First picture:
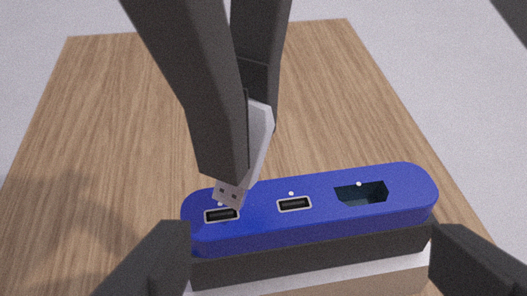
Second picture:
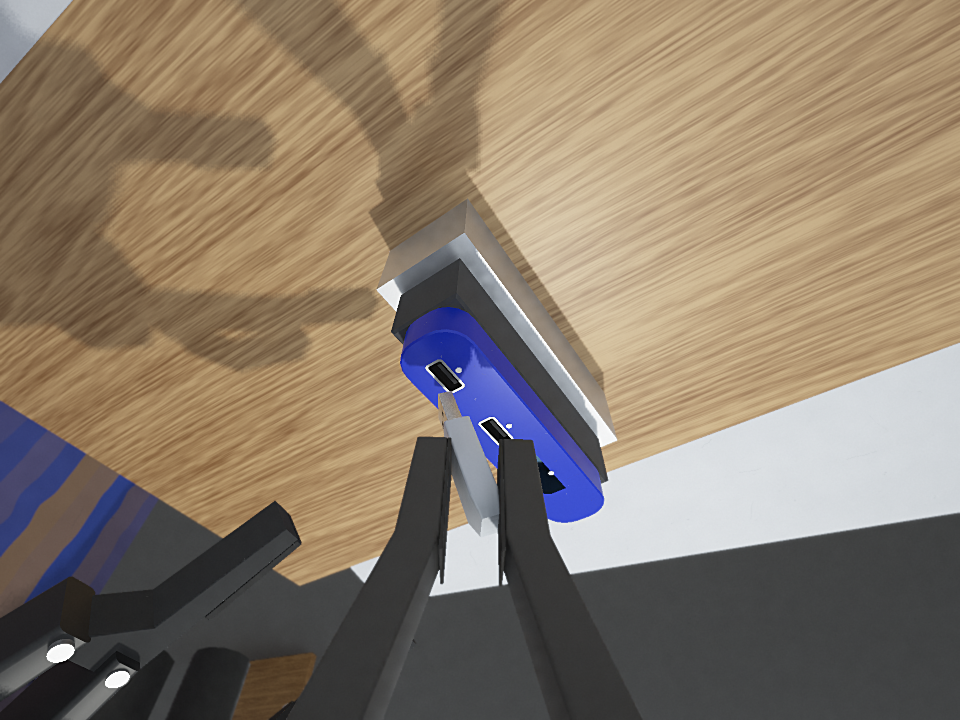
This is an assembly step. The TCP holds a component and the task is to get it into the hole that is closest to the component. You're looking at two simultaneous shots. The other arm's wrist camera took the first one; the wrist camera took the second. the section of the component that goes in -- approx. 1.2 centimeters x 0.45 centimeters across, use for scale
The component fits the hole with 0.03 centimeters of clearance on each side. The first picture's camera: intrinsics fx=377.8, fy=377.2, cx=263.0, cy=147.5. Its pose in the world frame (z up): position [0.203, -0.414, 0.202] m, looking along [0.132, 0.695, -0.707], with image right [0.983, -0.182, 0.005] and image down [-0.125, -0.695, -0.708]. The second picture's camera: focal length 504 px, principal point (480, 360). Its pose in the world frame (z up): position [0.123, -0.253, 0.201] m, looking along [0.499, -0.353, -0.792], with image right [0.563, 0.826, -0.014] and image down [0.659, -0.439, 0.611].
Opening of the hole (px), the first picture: (221, 214)
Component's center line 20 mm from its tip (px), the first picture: (239, 159)
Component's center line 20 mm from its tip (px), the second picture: (463, 455)
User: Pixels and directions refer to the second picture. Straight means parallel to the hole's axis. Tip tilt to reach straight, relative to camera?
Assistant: 5.6° away from the camera.
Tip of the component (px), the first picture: (227, 202)
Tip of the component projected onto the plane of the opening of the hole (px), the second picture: (446, 384)
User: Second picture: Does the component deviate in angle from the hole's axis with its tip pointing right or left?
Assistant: Left
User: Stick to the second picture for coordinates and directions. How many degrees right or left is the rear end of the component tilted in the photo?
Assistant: 20.2° right.
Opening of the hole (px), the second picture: (445, 376)
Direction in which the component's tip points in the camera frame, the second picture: [-0.32, -0.68, 0.66]
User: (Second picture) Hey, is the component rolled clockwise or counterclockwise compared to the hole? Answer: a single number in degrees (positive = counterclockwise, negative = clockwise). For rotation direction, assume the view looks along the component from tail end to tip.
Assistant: -35.8
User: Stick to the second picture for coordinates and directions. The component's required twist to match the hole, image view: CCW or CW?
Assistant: CCW
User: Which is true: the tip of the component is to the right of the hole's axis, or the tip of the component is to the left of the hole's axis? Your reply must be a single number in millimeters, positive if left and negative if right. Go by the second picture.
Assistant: -1
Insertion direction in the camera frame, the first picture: [-0.01, 0.71, 0.71]
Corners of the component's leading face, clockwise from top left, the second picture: (437, 393), (451, 390), (451, 414), (438, 417)
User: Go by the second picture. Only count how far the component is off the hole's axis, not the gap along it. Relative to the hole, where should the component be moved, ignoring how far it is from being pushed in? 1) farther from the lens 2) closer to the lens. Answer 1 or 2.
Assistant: 2
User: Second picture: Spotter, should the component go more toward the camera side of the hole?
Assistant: Yes
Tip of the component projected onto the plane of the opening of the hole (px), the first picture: (228, 216)
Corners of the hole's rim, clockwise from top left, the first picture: (205, 211), (236, 207), (237, 217), (206, 222)
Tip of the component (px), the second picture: (444, 404)
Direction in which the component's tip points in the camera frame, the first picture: [-0.26, 0.84, 0.48]
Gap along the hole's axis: 10 mm
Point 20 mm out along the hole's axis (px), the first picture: (217, 183)
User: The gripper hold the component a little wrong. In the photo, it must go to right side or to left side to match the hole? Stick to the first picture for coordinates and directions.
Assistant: Left side
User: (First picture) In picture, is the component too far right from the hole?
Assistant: Yes
